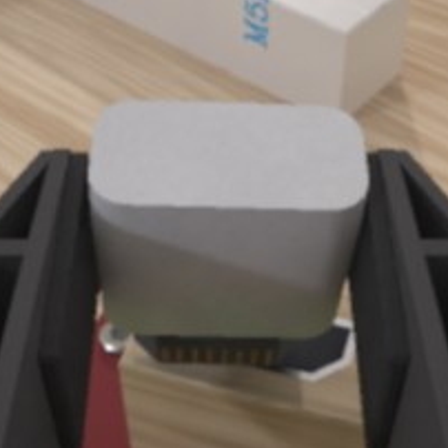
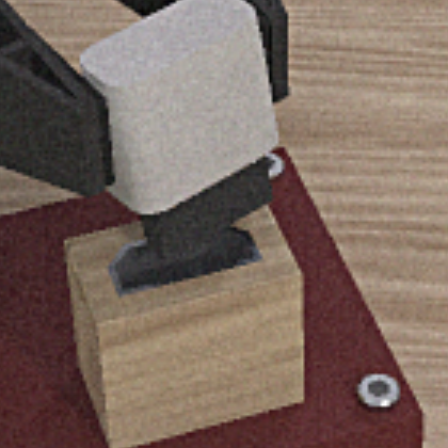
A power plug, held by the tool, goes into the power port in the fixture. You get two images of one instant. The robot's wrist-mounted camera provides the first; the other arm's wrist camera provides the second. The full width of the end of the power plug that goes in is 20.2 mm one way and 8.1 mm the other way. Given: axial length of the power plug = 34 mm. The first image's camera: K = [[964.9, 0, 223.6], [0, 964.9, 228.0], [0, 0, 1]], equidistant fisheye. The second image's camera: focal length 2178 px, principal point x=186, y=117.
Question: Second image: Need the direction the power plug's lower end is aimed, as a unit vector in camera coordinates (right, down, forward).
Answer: [0.16, 0.80, 0.58]
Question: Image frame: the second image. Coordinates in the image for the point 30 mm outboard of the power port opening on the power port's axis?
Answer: x=170, y=104
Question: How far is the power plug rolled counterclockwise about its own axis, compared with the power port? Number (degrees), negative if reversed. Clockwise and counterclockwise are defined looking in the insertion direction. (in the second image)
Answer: 18
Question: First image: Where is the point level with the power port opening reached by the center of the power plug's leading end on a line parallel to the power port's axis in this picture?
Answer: x=216, y=347
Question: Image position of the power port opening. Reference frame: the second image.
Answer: x=181, y=255
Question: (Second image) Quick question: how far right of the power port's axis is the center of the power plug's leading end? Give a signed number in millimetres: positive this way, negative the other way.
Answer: 4
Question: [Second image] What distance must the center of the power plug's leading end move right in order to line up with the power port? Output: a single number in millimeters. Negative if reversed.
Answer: -4
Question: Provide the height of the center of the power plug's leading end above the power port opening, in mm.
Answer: 2
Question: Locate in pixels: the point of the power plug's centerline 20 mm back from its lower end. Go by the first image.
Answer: x=223, y=240
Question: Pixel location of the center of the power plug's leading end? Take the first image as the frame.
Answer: x=216, y=336
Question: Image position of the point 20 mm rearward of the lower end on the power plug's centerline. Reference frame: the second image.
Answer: x=183, y=114
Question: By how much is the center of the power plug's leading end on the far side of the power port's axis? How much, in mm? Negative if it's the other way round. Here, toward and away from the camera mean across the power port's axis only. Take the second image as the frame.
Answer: 5
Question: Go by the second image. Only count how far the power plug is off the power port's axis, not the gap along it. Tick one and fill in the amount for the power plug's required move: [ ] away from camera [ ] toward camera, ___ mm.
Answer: Toward camera, 5 mm
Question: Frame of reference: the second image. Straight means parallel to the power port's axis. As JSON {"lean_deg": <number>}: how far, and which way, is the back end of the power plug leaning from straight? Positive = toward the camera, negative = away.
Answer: {"lean_deg": -5}
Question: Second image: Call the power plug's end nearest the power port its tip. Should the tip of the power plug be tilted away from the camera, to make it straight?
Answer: Yes
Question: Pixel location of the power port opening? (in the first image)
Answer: x=264, y=334
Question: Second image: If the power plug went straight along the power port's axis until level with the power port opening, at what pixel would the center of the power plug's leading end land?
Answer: x=205, y=230
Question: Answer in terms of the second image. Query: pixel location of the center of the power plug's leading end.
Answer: x=205, y=219
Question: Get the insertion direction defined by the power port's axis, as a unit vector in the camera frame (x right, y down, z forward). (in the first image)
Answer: [0.00, 0.69, 0.72]
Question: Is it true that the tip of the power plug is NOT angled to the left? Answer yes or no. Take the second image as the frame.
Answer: yes
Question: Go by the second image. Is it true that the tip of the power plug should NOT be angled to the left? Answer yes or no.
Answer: no
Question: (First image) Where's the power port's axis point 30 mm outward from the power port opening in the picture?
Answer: x=273, y=153
